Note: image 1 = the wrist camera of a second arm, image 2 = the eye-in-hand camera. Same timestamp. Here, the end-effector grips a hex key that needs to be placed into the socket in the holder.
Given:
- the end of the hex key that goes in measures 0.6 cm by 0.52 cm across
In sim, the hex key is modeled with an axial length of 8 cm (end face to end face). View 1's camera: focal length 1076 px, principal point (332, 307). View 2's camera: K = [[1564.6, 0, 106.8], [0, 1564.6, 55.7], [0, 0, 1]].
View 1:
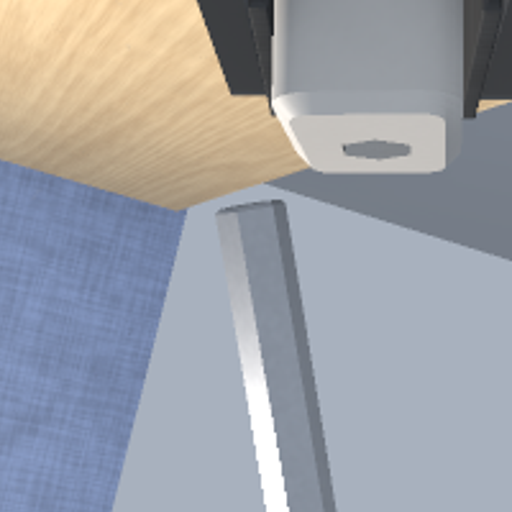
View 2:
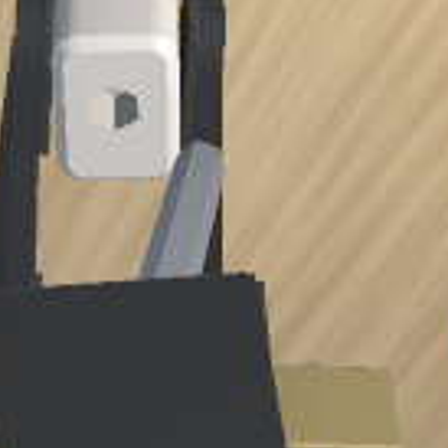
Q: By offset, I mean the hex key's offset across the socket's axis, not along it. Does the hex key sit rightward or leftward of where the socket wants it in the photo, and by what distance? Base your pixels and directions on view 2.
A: Rightward, 10 mm
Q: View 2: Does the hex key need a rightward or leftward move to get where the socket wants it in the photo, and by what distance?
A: Leftward, 10 mm
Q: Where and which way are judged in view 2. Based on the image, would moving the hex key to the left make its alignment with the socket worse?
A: No
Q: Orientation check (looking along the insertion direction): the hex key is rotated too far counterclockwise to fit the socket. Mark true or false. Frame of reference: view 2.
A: True
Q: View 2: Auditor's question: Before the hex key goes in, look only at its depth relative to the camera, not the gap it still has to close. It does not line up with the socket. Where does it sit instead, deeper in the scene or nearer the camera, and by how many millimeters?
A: Deeper in the scene, 4 mm
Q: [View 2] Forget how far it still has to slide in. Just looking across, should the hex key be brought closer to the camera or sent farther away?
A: closer
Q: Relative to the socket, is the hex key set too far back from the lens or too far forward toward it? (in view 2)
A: Too far back from the lens, 4 mm.
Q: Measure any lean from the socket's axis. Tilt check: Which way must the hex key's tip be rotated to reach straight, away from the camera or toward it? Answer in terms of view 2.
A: The tip must be rotated 16° toward the camera.
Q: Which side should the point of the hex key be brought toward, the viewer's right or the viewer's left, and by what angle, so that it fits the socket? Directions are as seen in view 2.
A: The viewer's left, 8°
